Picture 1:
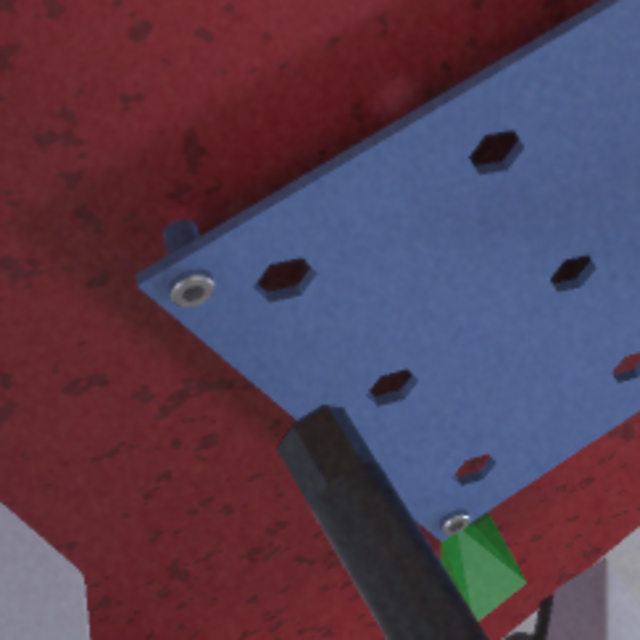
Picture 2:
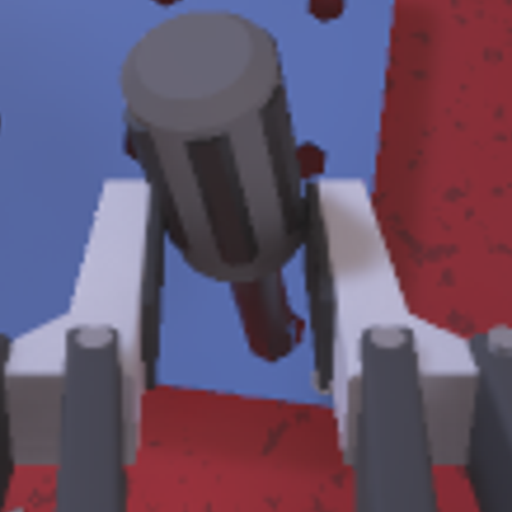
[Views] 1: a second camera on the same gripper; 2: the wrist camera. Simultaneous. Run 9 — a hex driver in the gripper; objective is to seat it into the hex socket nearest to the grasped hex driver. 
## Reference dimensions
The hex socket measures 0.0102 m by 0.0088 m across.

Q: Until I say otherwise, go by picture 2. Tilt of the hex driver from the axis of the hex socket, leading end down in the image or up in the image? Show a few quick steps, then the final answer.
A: Leading end at (273, 342)
50 mm back along its center line: (232, 195)
If it were straight, that would be at (261, 287)
The difference has a component of 98.1 px up in the image
At about 6.09 px/mm, that's 98.1 / 6.09 = 16.1 mm
Its rear end leans asin(16.1 / 50) = 19° that way, so its leading end points down in the image
So: Down
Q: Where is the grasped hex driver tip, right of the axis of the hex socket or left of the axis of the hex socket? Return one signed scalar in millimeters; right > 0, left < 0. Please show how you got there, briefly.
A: Leading end at (273, 342), hex socket at (284, 329)
Gap along the axis ≈ 33.4 mm
Pushed straight in, it lands at (278, 368)
Its miss has a component of 6.4 px left
Scale that way ≈ 4.49 px/mm
Offset = 6.4 / 4.49 = 1.4 mm
So: -1.4
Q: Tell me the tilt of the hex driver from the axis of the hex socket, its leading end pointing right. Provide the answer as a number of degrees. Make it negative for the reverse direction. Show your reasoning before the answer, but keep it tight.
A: Leading end at (273, 342)
50 mm back along its center line: (232, 195)
If it were straight, that would be at (261, 287)
The difference has a component of 29.5 px left
At about 6.28 px/mm, that's 29.5 / 6.28 = 4.7 mm
Its rear end leans asin(4.7 / 50) = 5° that way, so its leading end points right
So: 5
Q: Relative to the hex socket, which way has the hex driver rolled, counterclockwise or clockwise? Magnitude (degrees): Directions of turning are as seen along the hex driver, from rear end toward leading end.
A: 8 degrees counterclockwise
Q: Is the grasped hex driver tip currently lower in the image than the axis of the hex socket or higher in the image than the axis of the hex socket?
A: Lower
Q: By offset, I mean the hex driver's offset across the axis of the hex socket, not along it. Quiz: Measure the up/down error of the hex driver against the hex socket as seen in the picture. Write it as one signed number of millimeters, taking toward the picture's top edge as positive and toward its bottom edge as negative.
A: -8.7 mm
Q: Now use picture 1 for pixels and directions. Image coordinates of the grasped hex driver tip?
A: (308, 424)
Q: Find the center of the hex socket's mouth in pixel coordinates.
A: (285, 280)
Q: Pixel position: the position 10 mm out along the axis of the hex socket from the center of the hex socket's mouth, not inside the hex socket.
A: (299, 326)
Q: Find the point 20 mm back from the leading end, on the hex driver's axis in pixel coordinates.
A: (385, 552)
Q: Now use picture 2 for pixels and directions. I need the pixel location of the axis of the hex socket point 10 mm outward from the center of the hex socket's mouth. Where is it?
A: (283, 320)
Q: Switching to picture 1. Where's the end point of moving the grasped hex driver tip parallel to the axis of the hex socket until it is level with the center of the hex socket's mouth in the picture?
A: (258, 251)
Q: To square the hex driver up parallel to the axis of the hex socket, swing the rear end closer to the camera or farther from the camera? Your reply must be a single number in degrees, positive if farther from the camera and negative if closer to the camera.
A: -15
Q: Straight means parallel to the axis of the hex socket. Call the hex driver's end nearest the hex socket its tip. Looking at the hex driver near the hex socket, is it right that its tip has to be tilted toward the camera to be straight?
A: No
